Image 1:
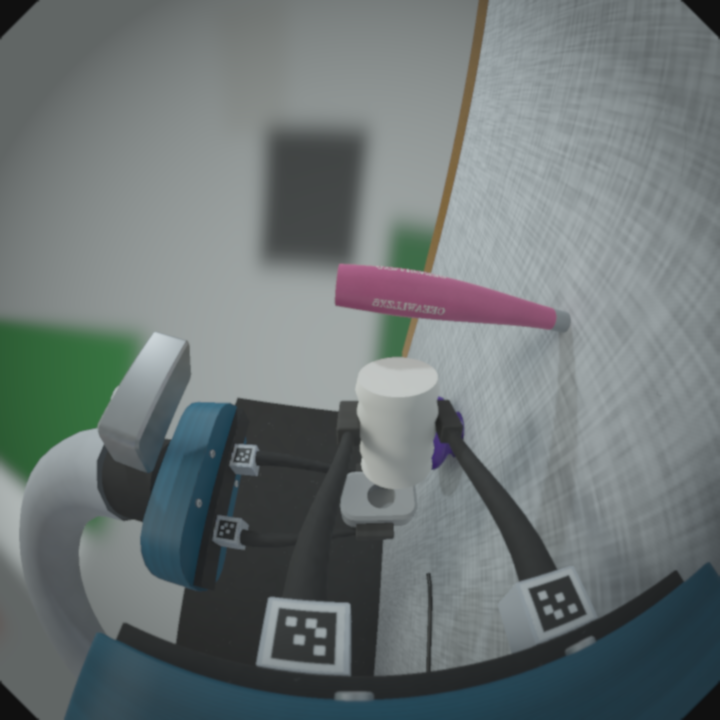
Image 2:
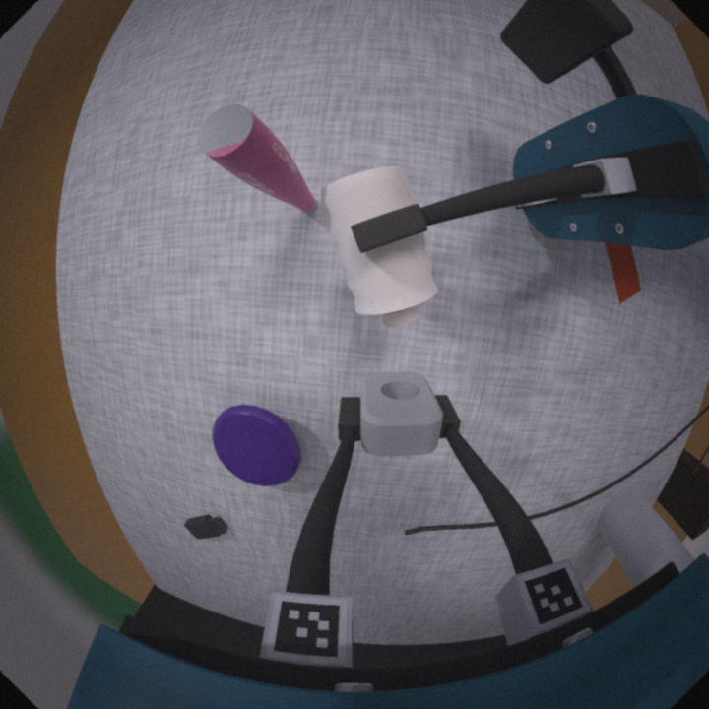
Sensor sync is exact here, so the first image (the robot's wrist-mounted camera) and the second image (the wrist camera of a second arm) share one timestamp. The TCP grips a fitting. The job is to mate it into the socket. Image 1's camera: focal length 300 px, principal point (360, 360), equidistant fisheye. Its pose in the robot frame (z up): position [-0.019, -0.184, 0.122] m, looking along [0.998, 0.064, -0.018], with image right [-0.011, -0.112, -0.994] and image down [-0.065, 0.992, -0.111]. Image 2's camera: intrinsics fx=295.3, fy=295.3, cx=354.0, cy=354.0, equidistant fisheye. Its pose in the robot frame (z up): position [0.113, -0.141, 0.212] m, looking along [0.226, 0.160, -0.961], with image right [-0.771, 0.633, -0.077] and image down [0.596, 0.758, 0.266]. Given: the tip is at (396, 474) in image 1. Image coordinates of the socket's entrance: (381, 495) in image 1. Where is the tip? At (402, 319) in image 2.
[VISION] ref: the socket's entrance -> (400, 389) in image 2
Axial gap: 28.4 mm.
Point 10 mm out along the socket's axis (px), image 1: (382, 488)
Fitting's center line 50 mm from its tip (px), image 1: (397, 389)
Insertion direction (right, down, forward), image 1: [0.00, 0.74, 0.68]
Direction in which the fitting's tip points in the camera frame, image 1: [0.06, 0.89, 0.44]
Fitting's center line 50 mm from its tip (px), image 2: (366, 195)
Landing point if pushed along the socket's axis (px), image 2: (399, 383)
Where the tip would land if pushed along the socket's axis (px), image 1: (391, 495)
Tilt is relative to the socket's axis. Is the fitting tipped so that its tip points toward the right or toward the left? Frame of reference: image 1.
Its tip points toward the right.
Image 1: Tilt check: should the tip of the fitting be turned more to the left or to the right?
left
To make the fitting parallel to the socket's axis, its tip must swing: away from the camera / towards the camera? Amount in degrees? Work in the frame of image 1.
Away, 15°
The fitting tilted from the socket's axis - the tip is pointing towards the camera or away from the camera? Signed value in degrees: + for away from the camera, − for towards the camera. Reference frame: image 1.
-15
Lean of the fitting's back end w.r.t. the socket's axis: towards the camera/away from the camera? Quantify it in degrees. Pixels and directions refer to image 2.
Towards, 6°
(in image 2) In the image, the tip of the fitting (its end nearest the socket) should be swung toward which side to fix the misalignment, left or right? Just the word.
left
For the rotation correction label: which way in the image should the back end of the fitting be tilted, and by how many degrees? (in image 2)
Right, 15°
